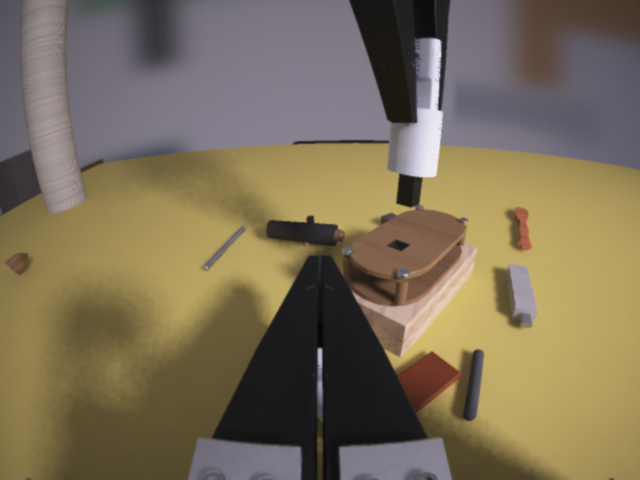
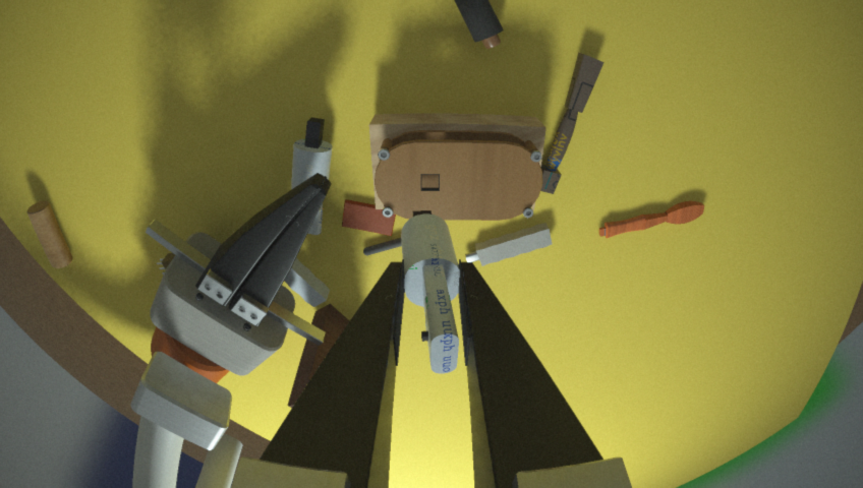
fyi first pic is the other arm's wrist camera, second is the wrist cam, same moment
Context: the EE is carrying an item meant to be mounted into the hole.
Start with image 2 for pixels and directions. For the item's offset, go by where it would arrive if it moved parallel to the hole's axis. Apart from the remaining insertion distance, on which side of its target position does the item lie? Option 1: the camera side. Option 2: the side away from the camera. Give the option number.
2
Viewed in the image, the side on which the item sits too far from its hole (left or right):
Left
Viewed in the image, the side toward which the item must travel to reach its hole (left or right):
Right
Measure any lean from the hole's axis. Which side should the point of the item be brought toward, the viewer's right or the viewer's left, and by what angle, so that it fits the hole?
The viewer's right, 6.1°
